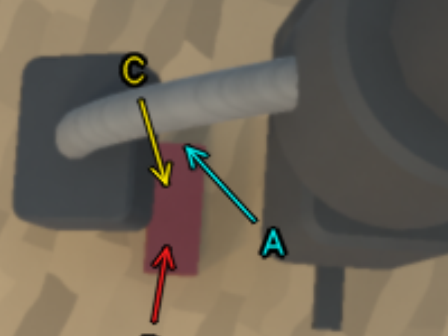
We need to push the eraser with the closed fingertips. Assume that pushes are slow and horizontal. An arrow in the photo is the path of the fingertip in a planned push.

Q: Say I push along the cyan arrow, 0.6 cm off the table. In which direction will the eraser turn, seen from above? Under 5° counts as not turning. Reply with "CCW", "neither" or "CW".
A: CCW
